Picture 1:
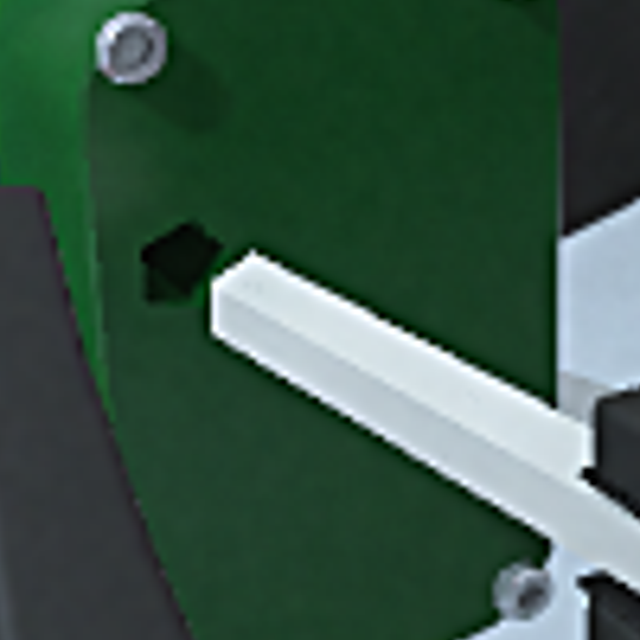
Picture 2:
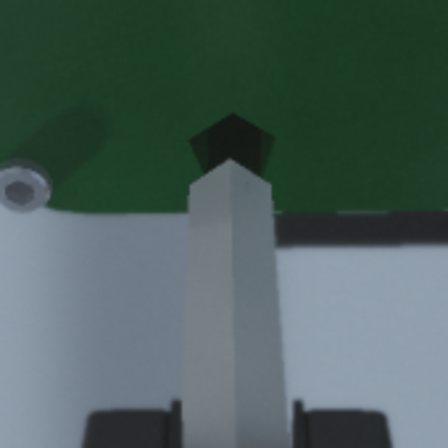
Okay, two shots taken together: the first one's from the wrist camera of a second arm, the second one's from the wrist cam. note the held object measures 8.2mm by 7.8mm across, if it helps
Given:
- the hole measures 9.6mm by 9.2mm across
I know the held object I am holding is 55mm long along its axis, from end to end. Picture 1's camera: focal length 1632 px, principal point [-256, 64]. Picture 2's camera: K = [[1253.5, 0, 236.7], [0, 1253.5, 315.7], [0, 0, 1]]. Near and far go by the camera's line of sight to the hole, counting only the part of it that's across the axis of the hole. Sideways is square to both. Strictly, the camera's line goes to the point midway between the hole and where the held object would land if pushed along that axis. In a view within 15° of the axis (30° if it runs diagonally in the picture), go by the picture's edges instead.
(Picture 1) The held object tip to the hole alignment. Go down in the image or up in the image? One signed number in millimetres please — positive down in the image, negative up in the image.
+1.1
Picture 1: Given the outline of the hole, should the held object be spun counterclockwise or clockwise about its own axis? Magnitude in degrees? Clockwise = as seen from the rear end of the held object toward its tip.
Counterclockwise, 1°
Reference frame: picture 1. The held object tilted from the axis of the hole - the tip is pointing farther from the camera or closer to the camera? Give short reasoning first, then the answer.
If it were straight, the held object would be seen about 38° from end-on
It's seen about 46° from end-on
Its rear end leans 46 - 38 = 8° farther from the camera, so its tip points closer to the camera
Answer: Closer
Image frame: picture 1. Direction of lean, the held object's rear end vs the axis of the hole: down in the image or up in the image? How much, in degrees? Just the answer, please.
Up, 6°
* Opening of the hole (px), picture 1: [182, 266]
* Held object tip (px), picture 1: [239, 296]
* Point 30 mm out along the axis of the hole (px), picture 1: [365, 410]
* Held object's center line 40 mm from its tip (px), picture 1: [618, 508]
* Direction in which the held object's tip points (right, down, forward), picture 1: [-0.39, -0.24, 0.89]
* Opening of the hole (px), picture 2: [233, 151]
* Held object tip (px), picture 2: [230, 194]
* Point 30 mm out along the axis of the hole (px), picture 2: [232, 356]
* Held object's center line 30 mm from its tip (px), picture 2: [234, 379]
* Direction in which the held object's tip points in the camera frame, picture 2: [-0.01, -0.58, 0.81]
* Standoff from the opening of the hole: 8.7 mm
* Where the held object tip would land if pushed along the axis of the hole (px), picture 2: [230, 142]
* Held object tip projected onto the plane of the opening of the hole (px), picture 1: [193, 260]
